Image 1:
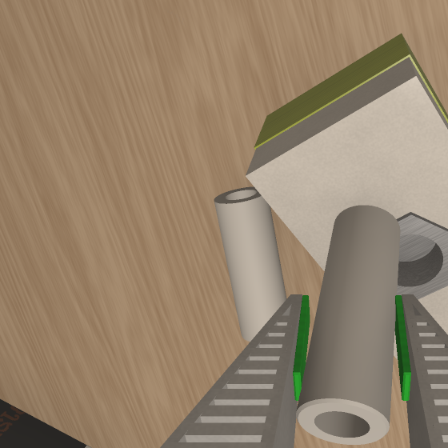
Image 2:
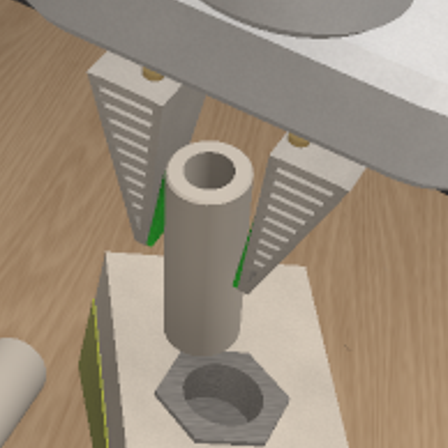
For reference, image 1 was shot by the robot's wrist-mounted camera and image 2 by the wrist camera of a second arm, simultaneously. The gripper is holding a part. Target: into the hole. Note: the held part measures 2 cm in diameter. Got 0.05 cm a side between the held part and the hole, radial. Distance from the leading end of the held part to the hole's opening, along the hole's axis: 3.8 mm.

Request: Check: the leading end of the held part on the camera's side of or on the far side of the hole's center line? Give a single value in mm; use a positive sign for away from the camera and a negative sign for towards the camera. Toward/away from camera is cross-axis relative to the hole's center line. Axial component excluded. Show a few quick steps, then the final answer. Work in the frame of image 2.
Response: Image 2: tip at [201, 326], hole at [223, 394]
Image 1: tip at [366, 229], hole at [410, 261]
Let g be the gap along the axis, d the offset away from image 2's camera, and s the offset to the right in image 2
s ≈ -10.8 mm
In image 2 it looks 15.1 mm out along the axis: 0.7 g + 0.72 d + 0.02 s = 15.1
In image 1 it looks -11.1 mm out along the axis: 0.63 g - 0.78 d - 0.02 s = -11.1
Solving: g = 3.8 mm, d = 17.6 mm
So: 17.6
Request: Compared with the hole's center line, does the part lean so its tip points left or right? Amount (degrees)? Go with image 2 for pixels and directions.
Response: 9 degrees right
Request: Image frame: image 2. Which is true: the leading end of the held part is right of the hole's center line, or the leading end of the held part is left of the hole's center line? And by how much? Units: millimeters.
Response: 10.8 mm left
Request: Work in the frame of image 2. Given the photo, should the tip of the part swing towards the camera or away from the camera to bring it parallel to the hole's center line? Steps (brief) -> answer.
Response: If it were straight, the part would be seen about 47° from end-on
It's seen about 38° from end-on
Its tail end leans 47 - 38 = 9° towards the camera, so its tip points away from the camera
So: towards
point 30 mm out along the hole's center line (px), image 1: [422, 332]
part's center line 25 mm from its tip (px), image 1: [358, 298]
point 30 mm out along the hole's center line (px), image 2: [252, 311]
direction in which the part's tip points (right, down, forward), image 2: [0.04, 0.54, 0.84]
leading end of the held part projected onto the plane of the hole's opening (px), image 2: [198, 336]
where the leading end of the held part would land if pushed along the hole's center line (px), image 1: [366, 222]
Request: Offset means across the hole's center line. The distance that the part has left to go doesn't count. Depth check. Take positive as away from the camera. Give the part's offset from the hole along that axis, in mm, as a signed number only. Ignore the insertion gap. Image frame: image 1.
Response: -16.7
